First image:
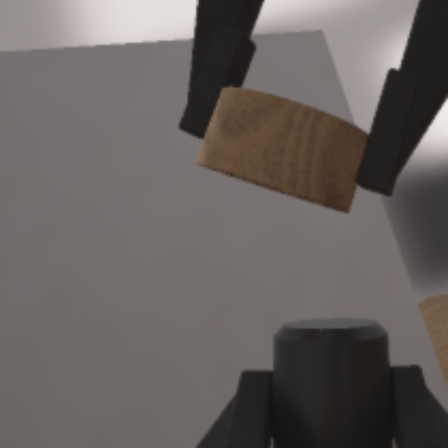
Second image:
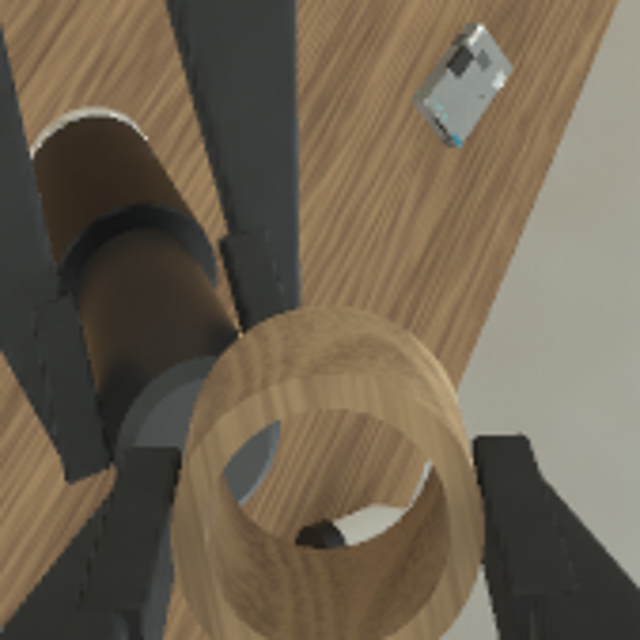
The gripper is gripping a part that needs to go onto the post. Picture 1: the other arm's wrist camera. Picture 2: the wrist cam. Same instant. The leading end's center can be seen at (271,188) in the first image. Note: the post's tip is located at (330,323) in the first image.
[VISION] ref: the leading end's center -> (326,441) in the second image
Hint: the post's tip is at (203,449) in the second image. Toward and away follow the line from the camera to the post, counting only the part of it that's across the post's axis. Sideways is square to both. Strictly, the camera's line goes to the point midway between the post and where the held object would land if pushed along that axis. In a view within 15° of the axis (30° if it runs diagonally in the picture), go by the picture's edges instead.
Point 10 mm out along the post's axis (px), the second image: (220,491)

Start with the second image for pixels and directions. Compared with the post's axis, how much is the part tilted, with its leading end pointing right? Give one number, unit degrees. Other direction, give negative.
17

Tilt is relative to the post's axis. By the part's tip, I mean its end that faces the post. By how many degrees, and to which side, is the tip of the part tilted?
17° to the right

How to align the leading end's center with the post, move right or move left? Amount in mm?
13.8 mm left

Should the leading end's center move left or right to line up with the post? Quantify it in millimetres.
13.8 mm left

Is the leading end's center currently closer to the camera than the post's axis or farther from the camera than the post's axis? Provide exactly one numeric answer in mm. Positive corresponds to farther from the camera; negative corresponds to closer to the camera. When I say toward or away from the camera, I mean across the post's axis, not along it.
-8.3

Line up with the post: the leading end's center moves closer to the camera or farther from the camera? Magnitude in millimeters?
8.3 mm farther
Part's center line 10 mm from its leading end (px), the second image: (327,495)
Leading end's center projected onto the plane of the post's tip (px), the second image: (264,341)
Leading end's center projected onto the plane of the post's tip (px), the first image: (269,331)
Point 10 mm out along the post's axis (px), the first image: (329,271)
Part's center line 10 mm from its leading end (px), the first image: (287,141)
